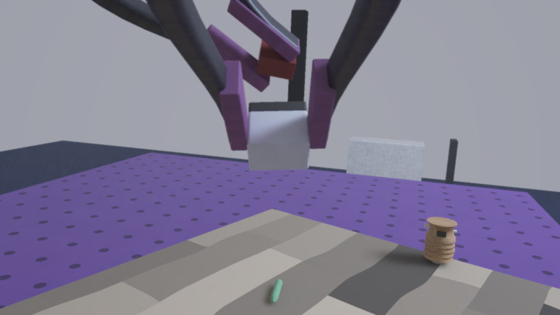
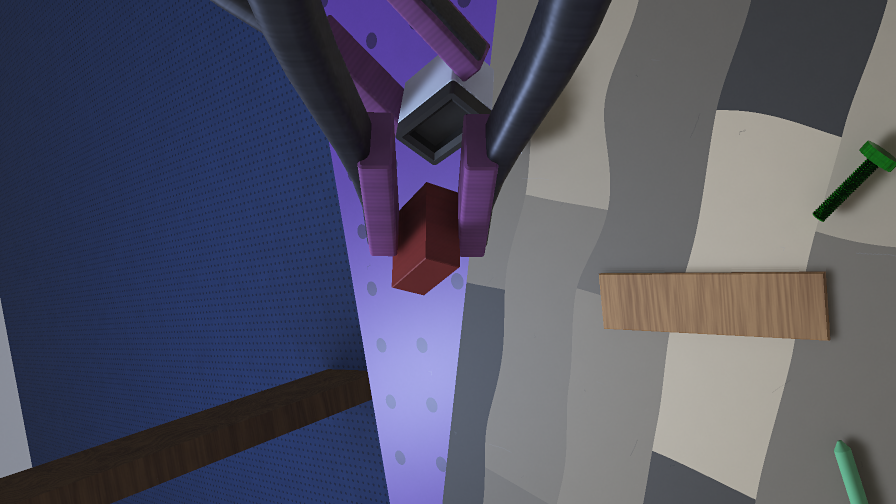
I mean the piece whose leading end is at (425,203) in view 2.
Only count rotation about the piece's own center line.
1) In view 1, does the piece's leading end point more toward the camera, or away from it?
toward
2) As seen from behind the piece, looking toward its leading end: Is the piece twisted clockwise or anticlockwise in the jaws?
clockwise
